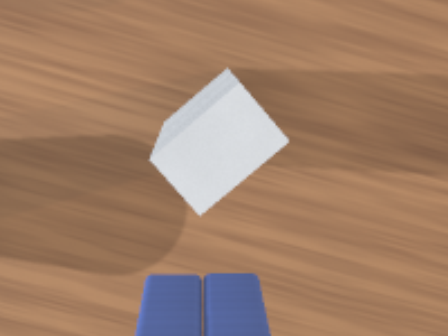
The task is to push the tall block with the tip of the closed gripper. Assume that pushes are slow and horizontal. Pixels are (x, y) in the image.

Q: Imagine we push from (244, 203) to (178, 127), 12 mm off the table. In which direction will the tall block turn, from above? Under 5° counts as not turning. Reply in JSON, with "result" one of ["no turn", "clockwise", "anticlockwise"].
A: {"result": "clockwise"}
